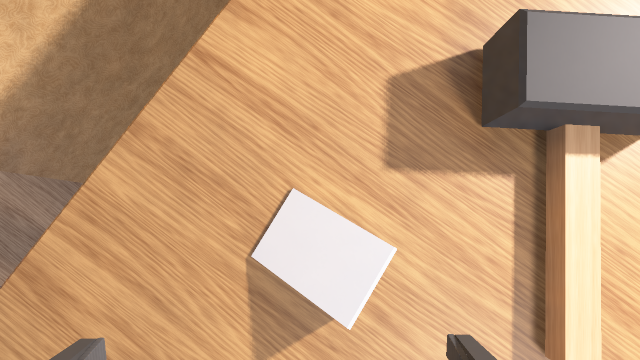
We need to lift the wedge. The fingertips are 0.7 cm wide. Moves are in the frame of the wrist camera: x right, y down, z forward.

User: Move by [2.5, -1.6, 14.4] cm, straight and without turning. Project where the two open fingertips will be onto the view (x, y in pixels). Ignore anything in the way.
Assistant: [266, 227] and [415, 226]

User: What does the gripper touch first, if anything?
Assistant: Nothing

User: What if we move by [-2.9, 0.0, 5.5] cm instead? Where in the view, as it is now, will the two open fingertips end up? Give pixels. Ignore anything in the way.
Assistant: [103, 292] and [332, 290]

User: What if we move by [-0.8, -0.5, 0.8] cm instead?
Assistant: [92, 320] and [409, 317]

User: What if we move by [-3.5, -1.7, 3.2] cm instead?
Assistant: [51, 262] and [318, 260]
